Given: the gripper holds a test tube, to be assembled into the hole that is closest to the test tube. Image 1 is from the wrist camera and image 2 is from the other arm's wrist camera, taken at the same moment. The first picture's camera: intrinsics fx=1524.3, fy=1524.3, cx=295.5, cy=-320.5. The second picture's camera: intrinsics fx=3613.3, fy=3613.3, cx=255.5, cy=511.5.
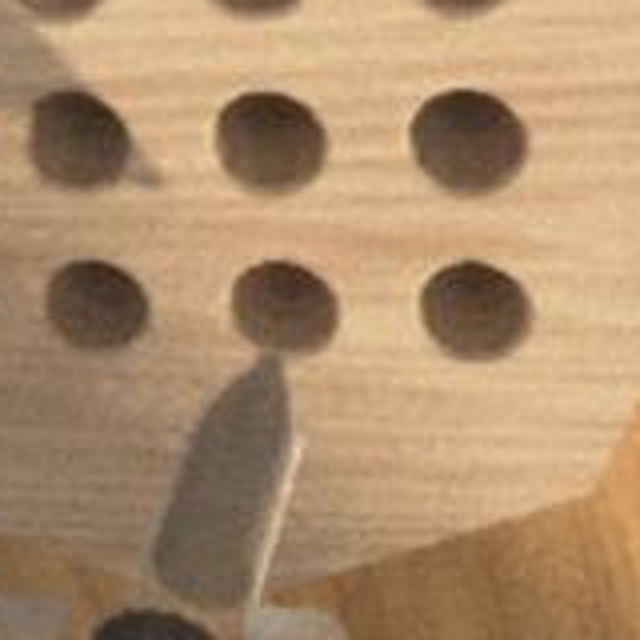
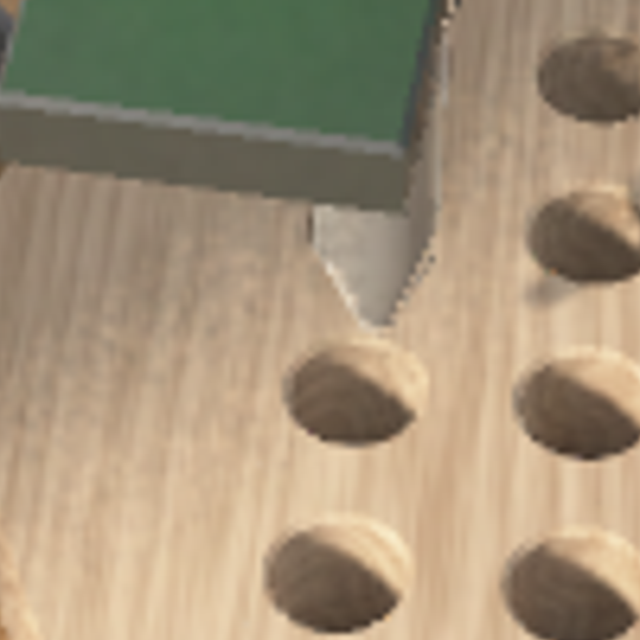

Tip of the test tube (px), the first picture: (272, 356)
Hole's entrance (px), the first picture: (280, 310)
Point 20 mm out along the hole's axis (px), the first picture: (256, 461)
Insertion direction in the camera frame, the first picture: [0.10, -0.28, 0.96]
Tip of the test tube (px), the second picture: (376, 326)
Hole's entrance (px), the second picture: (355, 389)
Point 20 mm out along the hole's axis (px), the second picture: (355, 229)
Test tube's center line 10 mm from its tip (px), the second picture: (377, 233)
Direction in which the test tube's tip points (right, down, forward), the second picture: [0.02, 0.71, 0.70]
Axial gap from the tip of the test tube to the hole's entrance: 0.88 cm
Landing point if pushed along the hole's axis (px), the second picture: (376, 394)
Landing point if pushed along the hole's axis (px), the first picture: (282, 295)
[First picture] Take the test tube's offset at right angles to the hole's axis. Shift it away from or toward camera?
Away
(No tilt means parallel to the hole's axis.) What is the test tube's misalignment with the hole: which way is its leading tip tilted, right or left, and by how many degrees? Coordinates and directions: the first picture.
Right, 7 degrees
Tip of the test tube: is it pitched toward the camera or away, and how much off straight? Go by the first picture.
Toward, 2°
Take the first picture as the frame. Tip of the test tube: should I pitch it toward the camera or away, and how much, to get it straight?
Away, 2°
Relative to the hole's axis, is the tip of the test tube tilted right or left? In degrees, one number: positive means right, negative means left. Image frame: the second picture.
0
